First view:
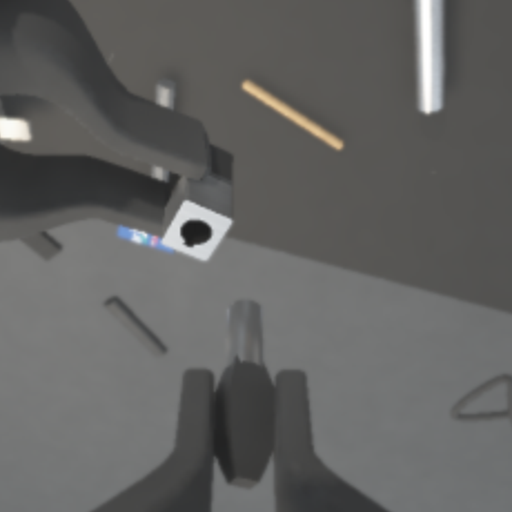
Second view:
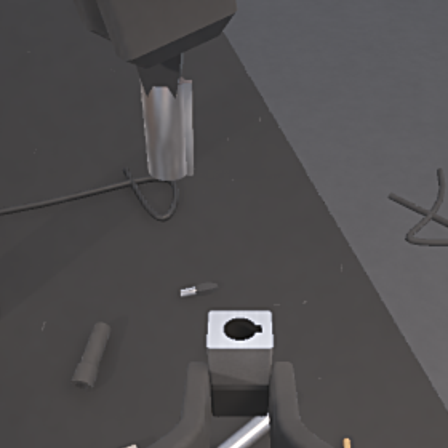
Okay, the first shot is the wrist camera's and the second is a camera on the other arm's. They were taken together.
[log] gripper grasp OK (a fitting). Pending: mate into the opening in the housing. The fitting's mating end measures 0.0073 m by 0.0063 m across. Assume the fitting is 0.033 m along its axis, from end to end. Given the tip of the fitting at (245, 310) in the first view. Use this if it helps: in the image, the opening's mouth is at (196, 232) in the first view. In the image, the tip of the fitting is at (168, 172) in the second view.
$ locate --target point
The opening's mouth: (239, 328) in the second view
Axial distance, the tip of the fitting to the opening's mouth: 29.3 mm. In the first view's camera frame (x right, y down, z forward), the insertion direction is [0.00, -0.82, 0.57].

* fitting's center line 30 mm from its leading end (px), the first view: (243, 465)
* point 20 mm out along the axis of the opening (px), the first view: (191, 301)
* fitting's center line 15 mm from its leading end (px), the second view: (161, 63)
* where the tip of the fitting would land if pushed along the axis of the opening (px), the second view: (184, 311)
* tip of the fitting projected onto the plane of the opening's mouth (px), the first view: (245, 202)
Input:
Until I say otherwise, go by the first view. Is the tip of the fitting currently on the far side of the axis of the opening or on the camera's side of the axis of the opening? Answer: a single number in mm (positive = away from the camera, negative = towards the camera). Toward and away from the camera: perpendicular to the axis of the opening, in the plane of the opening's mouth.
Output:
-8.2
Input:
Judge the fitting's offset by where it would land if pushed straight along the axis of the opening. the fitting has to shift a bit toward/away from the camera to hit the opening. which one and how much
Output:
away, 8.2 mm
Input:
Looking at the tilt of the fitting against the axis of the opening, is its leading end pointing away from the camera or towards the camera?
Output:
towards
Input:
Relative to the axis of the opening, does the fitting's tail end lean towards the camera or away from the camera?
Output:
away
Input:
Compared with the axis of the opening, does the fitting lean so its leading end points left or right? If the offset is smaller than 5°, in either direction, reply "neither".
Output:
neither
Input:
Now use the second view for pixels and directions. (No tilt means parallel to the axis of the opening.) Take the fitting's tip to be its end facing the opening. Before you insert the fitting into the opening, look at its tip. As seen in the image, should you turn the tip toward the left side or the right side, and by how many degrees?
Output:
The right side, 3 degrees
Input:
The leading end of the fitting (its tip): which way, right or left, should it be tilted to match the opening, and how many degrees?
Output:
Right, 3°
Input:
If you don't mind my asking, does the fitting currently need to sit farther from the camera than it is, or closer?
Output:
closer
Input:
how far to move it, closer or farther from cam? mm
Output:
closer, 6.3 mm
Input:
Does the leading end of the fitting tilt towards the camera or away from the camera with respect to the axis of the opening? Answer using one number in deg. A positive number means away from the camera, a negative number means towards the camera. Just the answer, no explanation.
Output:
-1
